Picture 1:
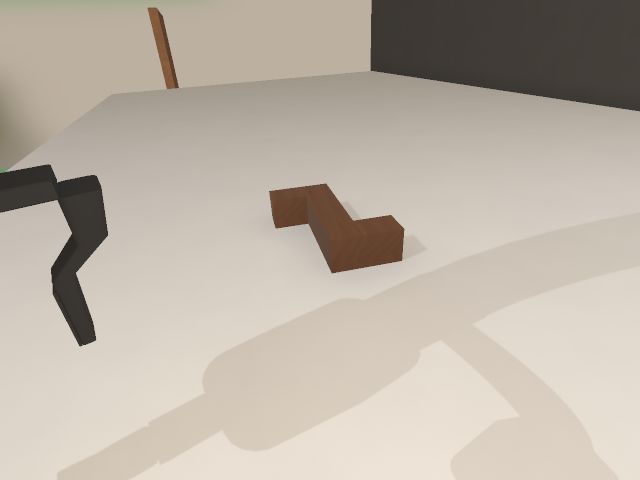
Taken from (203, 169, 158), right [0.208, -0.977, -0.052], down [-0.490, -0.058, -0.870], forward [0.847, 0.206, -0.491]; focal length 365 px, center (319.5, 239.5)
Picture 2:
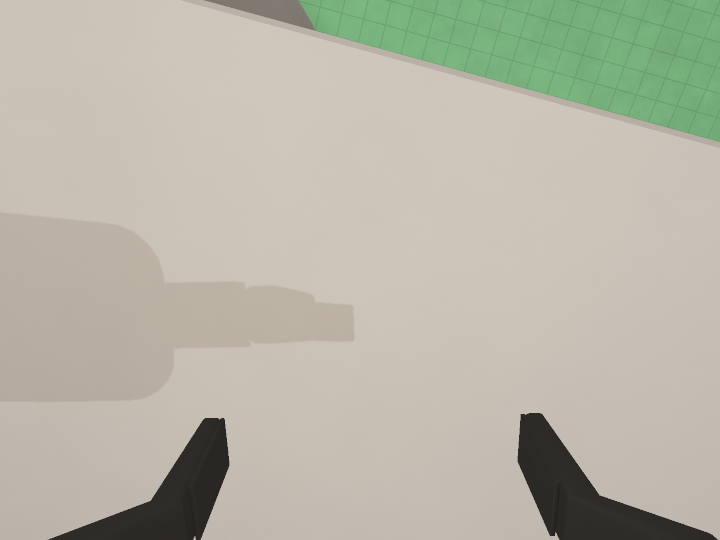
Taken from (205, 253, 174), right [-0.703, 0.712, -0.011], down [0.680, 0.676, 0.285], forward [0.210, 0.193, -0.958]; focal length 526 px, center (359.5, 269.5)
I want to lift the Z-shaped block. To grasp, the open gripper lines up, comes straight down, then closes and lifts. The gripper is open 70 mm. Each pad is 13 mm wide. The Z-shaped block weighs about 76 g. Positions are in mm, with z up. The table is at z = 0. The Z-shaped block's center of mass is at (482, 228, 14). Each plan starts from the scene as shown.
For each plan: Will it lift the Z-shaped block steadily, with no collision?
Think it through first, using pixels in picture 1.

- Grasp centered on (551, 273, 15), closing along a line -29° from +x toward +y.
Open fingertips: (275, 201) and (320, 180)
Their height above the table: 15 mm
Way in: a finger hits the Z-shaped block at (277, 190).
Answer: No

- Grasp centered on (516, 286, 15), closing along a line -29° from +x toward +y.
Open fingertips: (249, 216) and (301, 192)
Their height above the table: 15 mm
Way in: clear.
The fingers overlap it by 13 mm from their tips.
They meet a corner or a slope.
That's too steep for friction to hold.
Answer: No

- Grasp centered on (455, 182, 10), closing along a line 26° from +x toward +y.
Open fingertips: (363, 226) and (397, 268)
Their height above the table: 10 mm
Way in: clear.
The fingers overlap it by 19 mm from their tips.
Width at the pads: 24 mm
Once gripped, the pads press on it head-on.
Weight: about 76 g
Center of mass: (328, 222), 53 mm horizontally from the middle of where it's gripped
The pads can hold that.
Answer: Yes

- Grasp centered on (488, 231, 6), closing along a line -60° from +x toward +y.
Open fingertips: (288, 234) and (362, 220)
Their height above the table: 6 mm
Way in: clear.
The fingers overlap it by 22 mm from their tips.
Width at the pads: 25 mm
Once gripped, the pads press on it head-on.
Weight: about 76 g
Center of mass: (328, 222), 6 mm horizontally from the middle of where it's gripped
The pads can hold that.
Answer: Yes

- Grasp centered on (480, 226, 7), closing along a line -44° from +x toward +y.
Open fingertips: (296, 243) and (361, 219)
Their height above the table: 7 mm
Way in: clear.
The fingers overlap it by 21 mm from their tips.
Width at the pads: 31 mm
Once gripped, the pads press on it about 10° from head-on.
Weight: about 76 g
Center of mass: (328, 222), 4 mm horizontally from the middle of where it's gripped
The pads can hold that.
Answer: Yes
